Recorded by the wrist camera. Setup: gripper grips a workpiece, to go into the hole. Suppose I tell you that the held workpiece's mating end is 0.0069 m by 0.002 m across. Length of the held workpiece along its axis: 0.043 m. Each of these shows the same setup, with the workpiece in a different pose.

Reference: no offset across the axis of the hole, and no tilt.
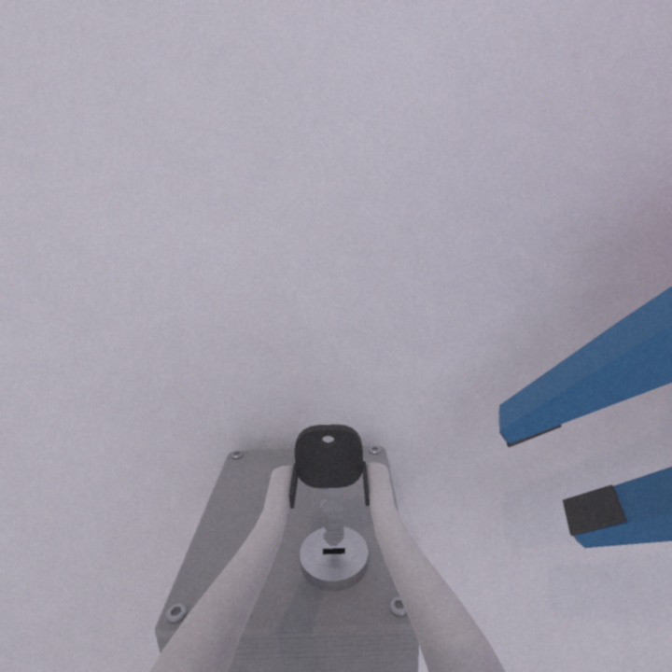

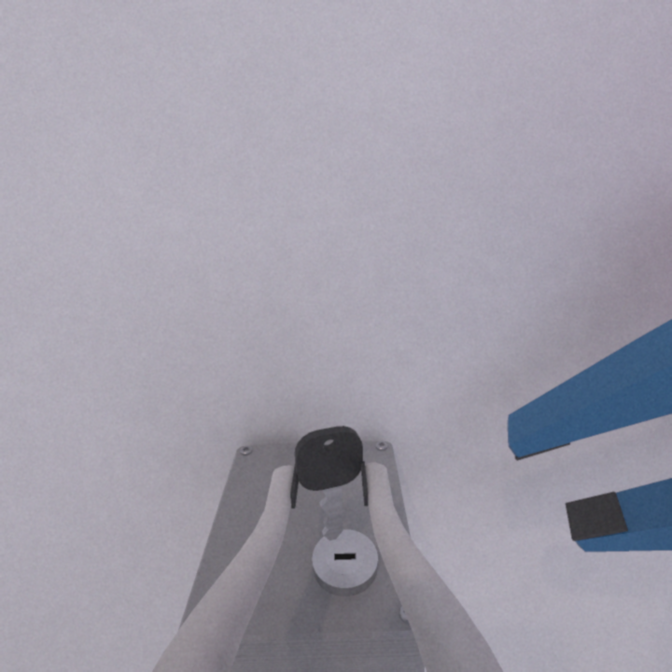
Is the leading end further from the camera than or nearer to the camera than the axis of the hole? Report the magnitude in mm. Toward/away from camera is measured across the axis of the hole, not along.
0 mm

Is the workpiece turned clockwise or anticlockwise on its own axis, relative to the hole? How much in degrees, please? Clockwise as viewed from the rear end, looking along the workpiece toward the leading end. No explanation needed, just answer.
15° anticlockwise

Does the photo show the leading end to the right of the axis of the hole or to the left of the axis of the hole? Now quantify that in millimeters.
4 mm left

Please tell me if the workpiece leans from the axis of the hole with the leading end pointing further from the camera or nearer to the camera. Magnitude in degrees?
0°

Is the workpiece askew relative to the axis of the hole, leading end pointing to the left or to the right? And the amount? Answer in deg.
1° left

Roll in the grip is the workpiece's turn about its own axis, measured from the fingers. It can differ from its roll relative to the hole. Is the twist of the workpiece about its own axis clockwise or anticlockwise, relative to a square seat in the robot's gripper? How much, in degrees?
15° anticlockwise
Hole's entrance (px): (344, 556)

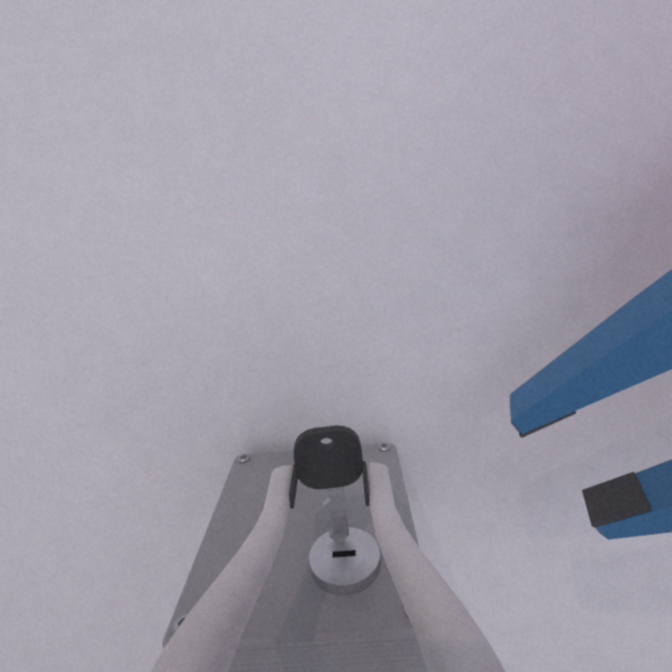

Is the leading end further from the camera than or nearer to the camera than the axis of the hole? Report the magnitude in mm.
6 mm further

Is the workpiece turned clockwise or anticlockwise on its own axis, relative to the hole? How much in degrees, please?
3° anticlockwise

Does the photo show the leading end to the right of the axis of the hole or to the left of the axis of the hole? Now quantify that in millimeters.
1 mm left

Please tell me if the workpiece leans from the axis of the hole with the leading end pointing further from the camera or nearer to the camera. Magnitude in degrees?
3° further

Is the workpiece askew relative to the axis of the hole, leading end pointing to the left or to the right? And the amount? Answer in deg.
1° right

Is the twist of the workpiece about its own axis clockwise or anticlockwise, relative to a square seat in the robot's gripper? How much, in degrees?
3° anticlockwise
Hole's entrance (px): (344, 553)

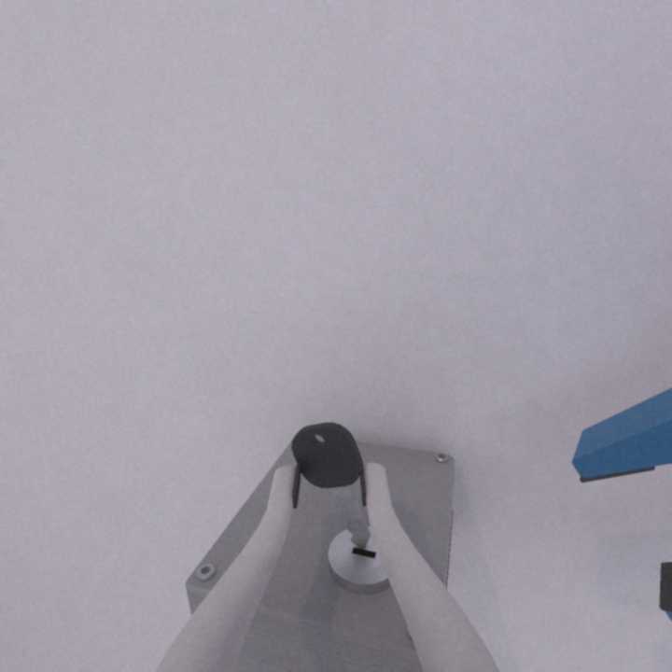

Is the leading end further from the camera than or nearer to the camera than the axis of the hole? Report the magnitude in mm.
2 mm further

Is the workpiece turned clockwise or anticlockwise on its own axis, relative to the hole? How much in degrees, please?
1° clockwise

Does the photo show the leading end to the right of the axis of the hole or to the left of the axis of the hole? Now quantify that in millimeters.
0 mm

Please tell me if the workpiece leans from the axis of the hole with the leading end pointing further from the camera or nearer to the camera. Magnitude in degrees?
6° nearer

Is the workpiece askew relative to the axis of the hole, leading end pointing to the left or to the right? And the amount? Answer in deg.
18° right

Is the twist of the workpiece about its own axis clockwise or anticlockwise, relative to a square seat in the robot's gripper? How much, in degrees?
21° clockwise
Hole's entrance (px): (364, 552)

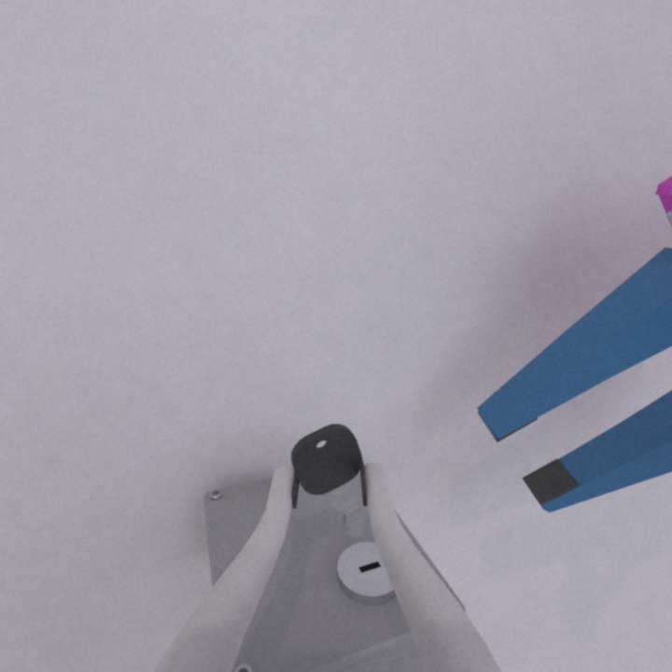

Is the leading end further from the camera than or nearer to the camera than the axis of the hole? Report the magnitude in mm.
1 mm nearer

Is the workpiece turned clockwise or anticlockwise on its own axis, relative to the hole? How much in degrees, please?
1° clockwise

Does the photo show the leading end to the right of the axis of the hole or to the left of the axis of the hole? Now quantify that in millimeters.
5 mm left

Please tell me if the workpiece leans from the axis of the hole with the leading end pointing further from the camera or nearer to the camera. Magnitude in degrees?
9° further

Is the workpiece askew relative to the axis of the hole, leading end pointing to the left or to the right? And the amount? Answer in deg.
16° right

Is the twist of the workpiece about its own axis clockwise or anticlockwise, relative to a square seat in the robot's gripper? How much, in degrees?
21° anticlockwise
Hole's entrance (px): (369, 567)

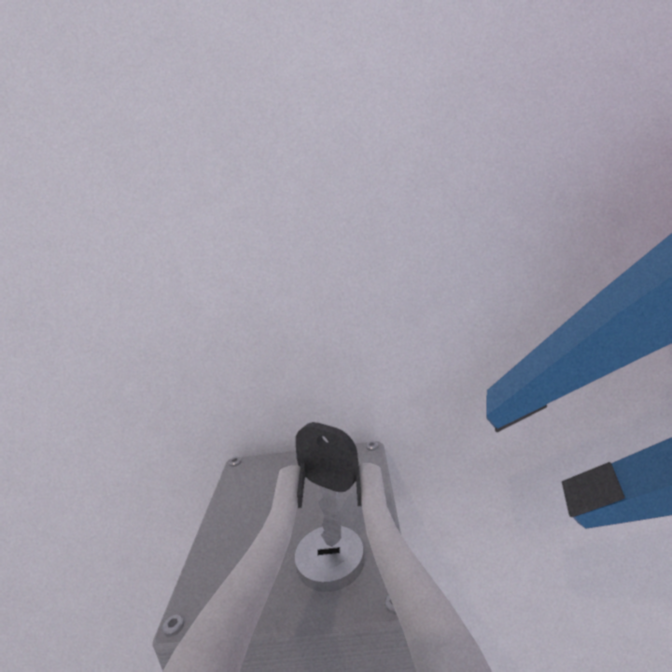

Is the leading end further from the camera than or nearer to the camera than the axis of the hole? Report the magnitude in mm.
1 mm further

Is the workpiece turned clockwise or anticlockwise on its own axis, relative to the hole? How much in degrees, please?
31° clockwise

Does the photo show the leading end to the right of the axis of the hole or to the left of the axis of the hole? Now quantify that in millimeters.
1 mm right

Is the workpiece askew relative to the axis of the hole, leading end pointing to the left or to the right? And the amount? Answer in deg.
5° left

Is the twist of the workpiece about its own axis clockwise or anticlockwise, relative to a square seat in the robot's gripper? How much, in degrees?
31° clockwise
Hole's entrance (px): (328, 551)

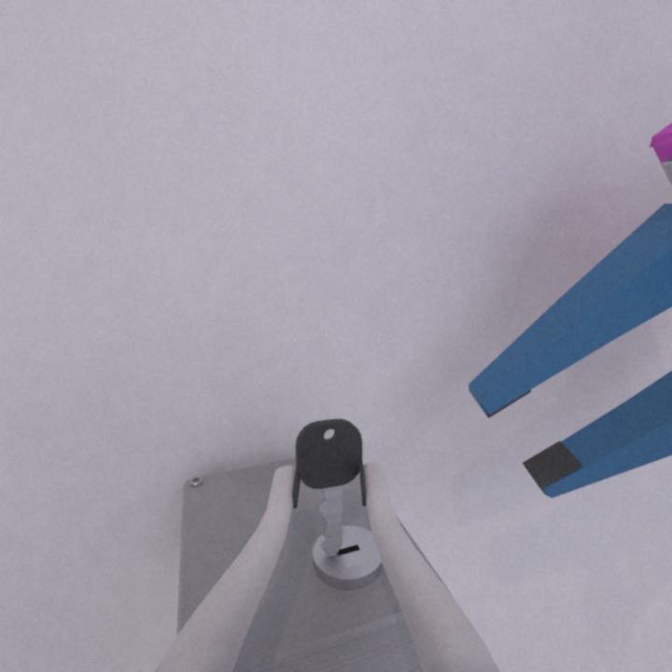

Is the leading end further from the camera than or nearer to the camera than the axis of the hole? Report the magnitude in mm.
2 mm nearer

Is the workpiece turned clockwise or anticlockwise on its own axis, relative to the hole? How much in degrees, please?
1° clockwise

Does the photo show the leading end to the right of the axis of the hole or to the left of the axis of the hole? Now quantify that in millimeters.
5 mm left

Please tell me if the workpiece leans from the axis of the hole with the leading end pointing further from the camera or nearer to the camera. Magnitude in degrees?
8° nearer

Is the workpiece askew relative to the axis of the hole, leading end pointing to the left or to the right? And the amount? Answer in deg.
1° left

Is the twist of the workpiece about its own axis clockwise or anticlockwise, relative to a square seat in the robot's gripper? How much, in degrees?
18° anticlockwise
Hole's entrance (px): (348, 550)

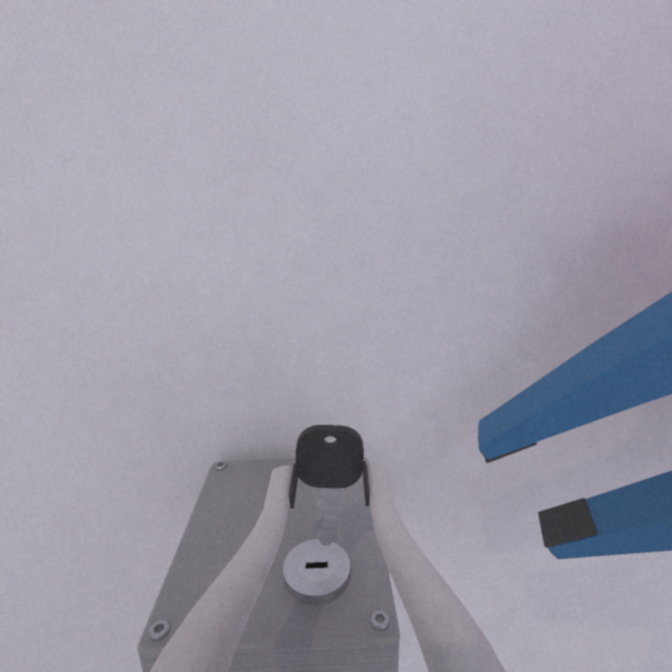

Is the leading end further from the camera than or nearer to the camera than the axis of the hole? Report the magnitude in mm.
0 mm

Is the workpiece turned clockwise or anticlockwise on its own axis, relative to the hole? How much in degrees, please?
2° clockwise

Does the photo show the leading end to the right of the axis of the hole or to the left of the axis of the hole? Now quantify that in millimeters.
3 mm right

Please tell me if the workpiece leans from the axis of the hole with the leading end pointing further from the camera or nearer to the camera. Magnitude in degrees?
1° further

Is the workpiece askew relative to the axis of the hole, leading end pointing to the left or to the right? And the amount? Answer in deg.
3° left

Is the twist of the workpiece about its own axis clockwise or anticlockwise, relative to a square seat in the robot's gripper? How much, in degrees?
0°
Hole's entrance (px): (316, 565)
